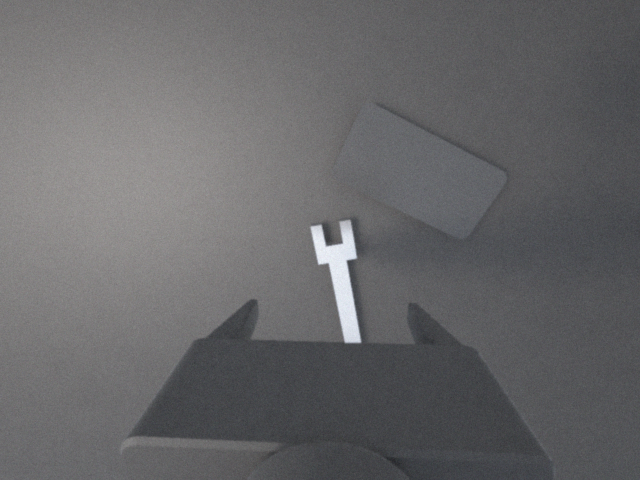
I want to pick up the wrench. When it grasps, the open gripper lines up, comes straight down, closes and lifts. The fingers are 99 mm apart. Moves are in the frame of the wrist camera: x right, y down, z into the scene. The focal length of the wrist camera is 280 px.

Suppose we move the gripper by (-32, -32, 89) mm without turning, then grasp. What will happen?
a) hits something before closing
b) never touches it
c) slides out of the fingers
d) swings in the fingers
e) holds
a

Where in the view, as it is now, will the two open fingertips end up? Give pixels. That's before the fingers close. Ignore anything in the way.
(245, 253) and (346, 255)
